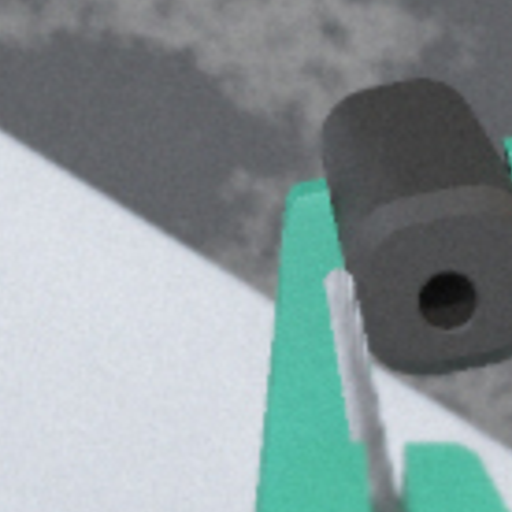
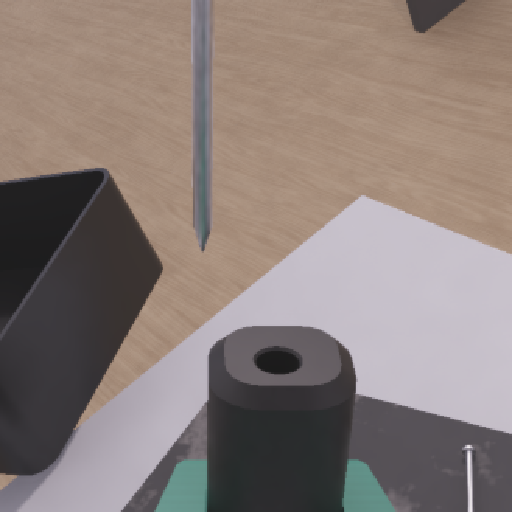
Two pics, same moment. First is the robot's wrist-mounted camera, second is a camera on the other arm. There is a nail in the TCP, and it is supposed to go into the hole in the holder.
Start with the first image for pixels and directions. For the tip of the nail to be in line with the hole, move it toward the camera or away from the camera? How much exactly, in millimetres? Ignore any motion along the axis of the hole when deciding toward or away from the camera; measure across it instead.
Away, 7.3 mm
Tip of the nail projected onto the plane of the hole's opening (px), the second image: (202, 325)
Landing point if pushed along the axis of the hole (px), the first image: (331, 241)
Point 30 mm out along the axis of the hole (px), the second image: (293, 79)
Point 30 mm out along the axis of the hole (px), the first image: (493, 424)
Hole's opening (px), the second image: (278, 360)
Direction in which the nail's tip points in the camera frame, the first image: [0.00, -0.24, 0.97]
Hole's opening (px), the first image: (448, 302)
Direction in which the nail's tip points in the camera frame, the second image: [-0.01, 0.82, 0.57]
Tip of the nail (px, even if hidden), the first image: (336, 272)
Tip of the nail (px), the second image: (202, 251)
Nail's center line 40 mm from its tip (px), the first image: (371, 451)
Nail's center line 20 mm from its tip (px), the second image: (202, 63)
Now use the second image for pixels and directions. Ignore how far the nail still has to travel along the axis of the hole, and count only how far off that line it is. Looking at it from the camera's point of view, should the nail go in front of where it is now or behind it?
front
